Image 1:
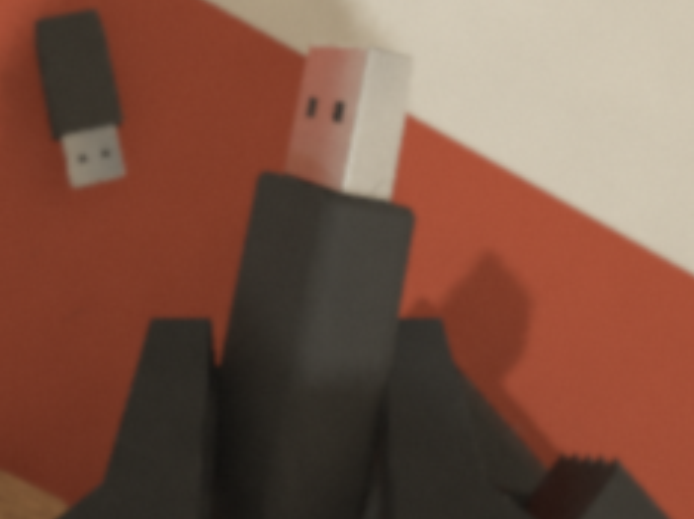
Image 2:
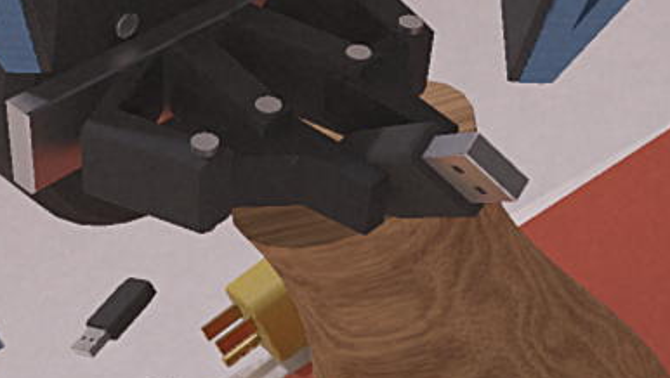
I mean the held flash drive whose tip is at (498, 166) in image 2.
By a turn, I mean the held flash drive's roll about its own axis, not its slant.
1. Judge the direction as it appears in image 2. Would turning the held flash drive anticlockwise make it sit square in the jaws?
no

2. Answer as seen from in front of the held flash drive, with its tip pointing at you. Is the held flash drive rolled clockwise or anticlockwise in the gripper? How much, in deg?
anticlockwise, 25 degrees

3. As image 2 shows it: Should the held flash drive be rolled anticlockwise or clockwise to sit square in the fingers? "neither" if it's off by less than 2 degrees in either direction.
clockwise

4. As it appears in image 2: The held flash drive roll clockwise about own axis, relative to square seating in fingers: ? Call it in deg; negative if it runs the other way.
-25
